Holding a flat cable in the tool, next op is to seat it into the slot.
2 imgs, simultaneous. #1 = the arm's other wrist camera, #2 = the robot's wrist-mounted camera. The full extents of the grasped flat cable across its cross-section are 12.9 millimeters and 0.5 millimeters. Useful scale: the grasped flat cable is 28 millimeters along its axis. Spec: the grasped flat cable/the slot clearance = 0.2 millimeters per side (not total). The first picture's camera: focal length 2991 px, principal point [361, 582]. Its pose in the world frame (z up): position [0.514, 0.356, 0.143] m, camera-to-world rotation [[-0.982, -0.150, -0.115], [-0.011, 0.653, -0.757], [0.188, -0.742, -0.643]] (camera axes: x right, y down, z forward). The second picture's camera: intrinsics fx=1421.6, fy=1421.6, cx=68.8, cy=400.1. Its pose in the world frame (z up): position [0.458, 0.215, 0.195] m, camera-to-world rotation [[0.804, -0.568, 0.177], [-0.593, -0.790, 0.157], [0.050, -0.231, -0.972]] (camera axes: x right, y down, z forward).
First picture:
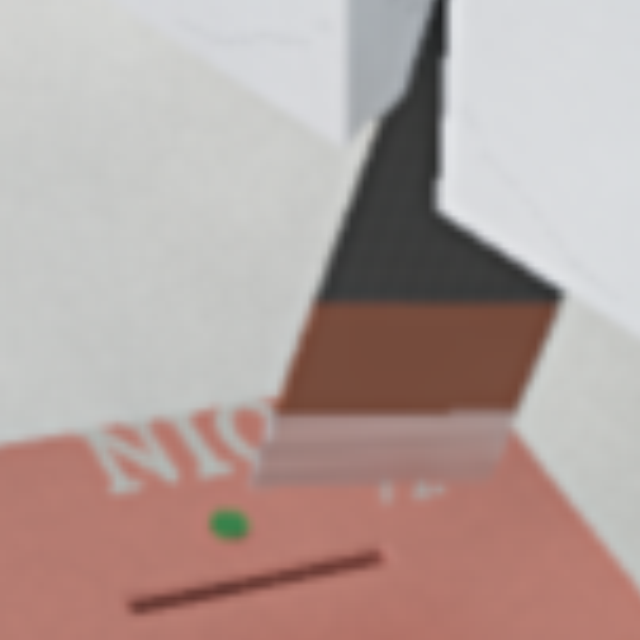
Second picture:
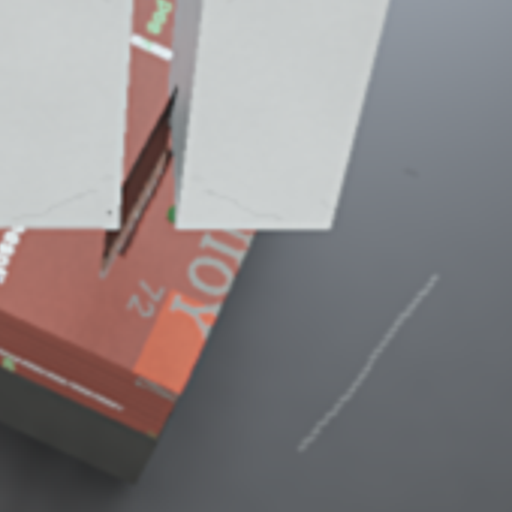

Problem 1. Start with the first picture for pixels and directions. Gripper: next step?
Tilt the flat cable's rear end 6° left and 5° closer to the camera, pivoting on its tip. Turn it 3° counterclockwise, as seen from its rear end. Move the flat cable 4 mm left and 3 mm closer to the camera. Then push it straight in.
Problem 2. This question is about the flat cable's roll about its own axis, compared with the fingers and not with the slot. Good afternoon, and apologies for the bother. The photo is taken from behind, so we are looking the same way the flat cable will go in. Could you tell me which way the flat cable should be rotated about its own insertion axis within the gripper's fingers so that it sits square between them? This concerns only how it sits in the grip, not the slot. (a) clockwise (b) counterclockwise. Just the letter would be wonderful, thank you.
b
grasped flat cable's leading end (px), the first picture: [371, 481]
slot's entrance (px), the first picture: [262, 577]
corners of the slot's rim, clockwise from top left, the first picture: [127, 596], [382, 545], [391, 558], [136, 610]
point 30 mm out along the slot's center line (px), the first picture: [387, 12]
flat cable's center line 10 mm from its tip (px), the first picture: [440, 302]
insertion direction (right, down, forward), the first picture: [-0.19, 0.74, 0.64]
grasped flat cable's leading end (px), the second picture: [131, 224]
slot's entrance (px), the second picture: [145, 201]
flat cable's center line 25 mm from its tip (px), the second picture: [143, 157]
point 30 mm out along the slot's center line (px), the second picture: [181, 74]
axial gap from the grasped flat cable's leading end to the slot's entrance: 5 mm
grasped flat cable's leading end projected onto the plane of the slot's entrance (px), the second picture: [127, 239]
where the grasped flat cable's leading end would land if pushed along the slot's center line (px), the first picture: [352, 558]
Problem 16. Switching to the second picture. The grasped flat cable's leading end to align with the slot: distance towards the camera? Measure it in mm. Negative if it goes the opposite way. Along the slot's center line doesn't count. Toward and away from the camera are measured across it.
-5
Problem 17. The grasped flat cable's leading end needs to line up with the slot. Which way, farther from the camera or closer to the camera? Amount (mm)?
farther, 5 mm
